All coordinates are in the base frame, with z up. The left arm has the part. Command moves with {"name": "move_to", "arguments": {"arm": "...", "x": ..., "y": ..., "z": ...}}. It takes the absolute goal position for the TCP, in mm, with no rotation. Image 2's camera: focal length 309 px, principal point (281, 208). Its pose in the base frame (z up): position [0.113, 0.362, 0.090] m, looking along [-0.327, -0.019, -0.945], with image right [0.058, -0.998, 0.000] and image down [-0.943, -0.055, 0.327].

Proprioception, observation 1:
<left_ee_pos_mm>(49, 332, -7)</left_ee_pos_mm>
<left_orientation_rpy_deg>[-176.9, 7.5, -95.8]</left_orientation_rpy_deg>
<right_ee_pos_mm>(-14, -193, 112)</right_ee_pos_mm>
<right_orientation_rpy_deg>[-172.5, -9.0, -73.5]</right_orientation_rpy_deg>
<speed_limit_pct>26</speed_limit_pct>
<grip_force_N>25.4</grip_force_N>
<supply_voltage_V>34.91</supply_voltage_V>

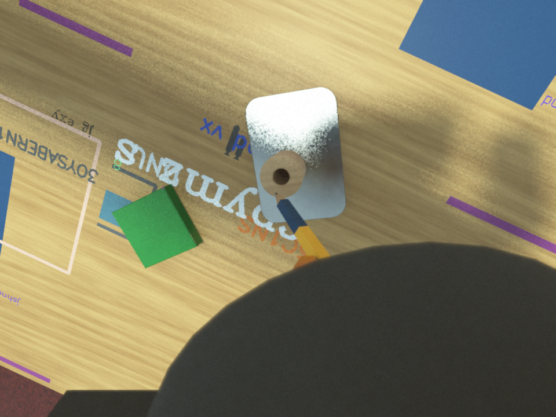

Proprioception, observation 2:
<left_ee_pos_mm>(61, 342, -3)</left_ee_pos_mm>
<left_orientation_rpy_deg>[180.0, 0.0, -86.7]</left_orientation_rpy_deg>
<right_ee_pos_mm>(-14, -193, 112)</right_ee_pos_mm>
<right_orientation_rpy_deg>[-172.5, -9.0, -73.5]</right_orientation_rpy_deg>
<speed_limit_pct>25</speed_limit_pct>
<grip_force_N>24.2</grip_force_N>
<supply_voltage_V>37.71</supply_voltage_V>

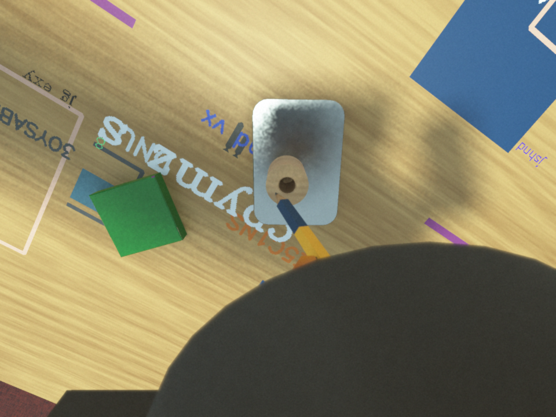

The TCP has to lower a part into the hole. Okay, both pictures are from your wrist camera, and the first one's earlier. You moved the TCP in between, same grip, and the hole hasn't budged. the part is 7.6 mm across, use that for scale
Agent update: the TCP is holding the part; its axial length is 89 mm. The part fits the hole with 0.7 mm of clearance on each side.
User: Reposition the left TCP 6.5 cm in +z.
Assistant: {"name": "move_to", "arguments": {"arm": "left", "x": 61, "y": 342, "z": 62}}

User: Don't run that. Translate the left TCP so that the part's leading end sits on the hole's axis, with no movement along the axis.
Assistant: {"name": "move_to", "arguments": {"arm": "left", "x": 65, "y": 336, "z": -3}}
